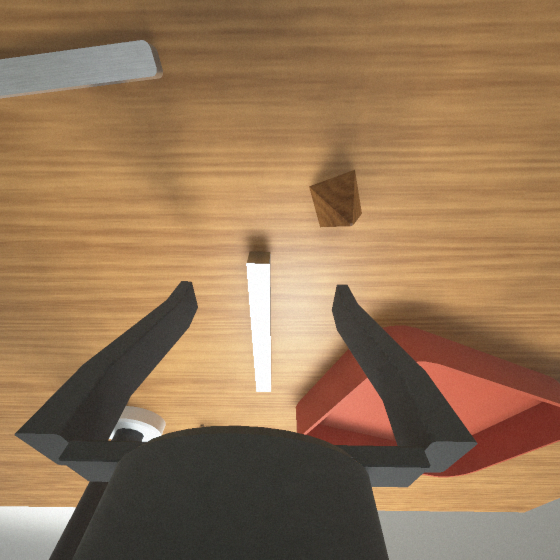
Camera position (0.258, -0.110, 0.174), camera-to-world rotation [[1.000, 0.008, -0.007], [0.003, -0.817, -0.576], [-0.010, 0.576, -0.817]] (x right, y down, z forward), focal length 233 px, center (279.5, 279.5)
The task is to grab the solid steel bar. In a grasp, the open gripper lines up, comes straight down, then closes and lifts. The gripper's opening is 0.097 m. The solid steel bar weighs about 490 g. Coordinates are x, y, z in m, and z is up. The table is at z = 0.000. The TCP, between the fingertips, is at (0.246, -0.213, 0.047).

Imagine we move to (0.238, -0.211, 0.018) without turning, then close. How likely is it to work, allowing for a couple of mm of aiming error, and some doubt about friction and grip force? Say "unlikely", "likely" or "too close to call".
too close to call
